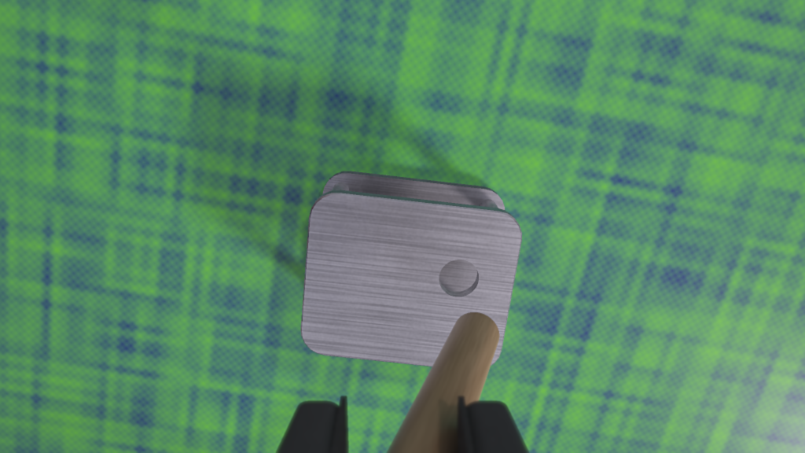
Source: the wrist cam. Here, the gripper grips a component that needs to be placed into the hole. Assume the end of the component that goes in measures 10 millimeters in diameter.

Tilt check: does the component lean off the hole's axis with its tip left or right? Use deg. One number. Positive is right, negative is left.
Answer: +17
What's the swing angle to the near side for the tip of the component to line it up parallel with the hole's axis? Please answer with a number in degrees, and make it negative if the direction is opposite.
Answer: +5
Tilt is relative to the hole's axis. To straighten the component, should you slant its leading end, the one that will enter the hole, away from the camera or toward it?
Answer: toward
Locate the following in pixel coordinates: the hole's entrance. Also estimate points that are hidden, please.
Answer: (458, 278)
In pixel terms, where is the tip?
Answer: (476, 333)
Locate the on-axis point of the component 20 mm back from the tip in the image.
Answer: (456, 380)
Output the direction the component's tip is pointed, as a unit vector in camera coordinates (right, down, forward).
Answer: [0.30, -0.26, 0.92]
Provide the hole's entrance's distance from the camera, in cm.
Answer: 15.6 cm
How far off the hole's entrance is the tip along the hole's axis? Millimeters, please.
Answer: 32.4 mm
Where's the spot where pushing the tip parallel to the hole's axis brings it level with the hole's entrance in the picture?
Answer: (461, 278)
